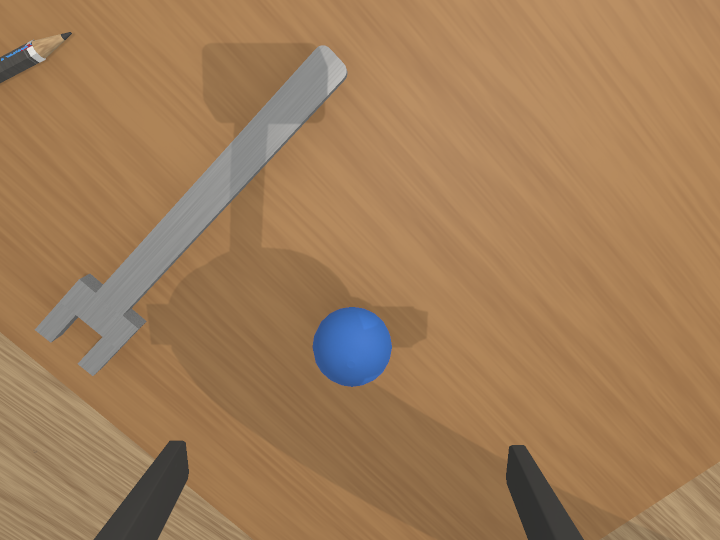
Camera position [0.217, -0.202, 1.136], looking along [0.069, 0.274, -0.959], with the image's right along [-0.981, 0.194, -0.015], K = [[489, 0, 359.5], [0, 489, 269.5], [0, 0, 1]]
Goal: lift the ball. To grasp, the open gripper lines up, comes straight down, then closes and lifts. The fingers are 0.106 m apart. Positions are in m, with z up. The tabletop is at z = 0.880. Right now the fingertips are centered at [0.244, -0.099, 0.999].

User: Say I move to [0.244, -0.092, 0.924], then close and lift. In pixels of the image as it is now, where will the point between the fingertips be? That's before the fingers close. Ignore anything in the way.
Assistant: [354, 370]

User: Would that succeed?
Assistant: No.
